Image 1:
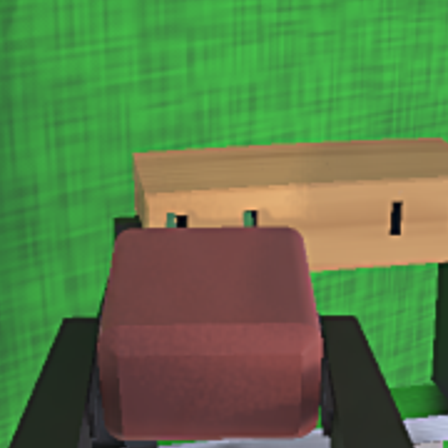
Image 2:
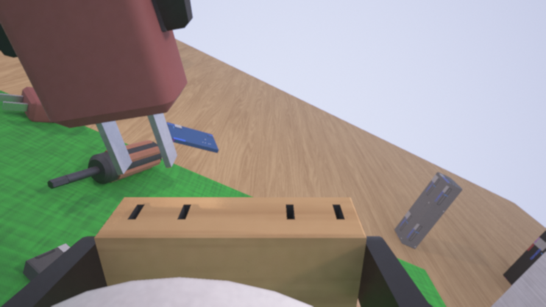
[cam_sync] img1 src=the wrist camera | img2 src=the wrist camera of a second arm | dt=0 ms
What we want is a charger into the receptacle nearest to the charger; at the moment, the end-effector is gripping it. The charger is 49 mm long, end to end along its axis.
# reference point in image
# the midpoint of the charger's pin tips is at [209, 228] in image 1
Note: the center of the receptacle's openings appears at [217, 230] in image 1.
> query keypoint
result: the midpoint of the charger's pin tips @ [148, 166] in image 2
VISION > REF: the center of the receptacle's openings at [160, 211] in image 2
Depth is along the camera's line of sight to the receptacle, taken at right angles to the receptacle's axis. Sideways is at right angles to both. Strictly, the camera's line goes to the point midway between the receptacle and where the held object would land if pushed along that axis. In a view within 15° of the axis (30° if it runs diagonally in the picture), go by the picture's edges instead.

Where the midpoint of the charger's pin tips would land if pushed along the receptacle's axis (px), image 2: [154, 201]
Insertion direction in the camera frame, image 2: [0.00, 0.91, 0.42]
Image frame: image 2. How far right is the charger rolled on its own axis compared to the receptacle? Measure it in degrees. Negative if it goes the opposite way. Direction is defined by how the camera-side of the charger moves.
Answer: 0
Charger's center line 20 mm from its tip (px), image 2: [121, 93]
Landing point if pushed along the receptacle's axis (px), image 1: [199, 205]
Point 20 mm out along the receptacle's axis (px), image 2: [148, 141]
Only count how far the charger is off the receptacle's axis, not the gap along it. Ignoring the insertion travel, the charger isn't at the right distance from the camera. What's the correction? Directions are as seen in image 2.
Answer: Bring it closer to the camera.
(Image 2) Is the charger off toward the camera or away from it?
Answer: away
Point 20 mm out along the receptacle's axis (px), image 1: [237, 277]
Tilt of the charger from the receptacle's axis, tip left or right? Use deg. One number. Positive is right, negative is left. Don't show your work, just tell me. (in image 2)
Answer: 10
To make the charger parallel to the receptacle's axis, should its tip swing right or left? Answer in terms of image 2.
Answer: Left
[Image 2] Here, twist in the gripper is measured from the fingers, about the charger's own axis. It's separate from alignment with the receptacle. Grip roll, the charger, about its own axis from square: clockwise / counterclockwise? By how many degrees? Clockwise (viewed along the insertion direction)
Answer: 0°
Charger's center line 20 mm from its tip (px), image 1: [209, 285]
